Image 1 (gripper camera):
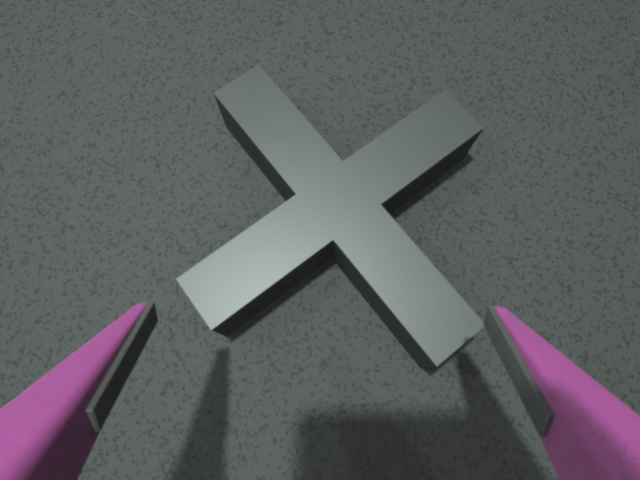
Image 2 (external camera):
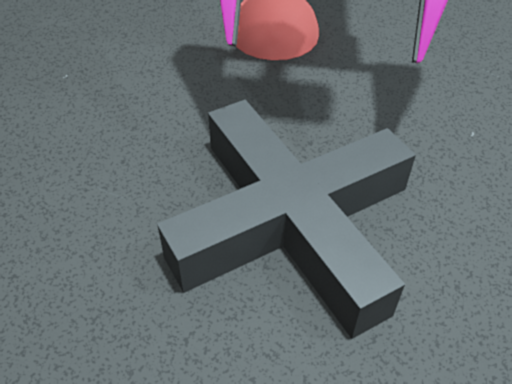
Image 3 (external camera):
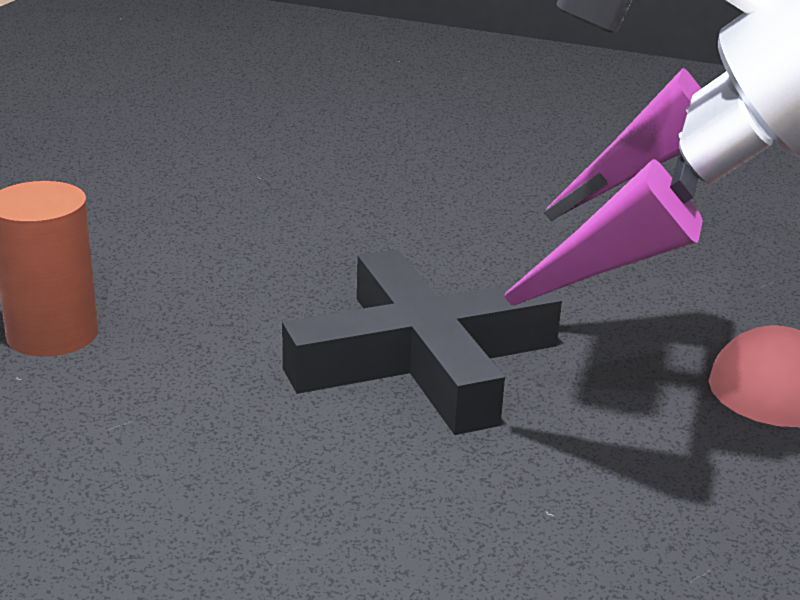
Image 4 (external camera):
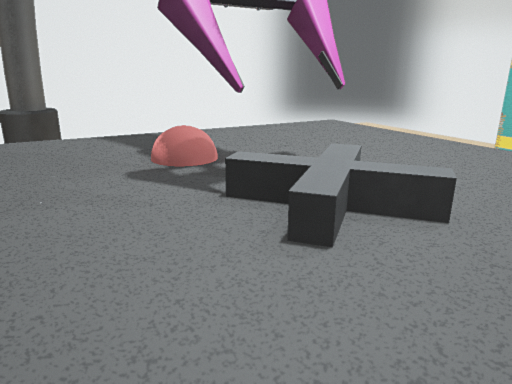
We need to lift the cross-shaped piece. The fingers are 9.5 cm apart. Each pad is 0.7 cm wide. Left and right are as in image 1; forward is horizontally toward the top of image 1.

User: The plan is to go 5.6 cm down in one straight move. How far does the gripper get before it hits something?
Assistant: About 4.7 cm
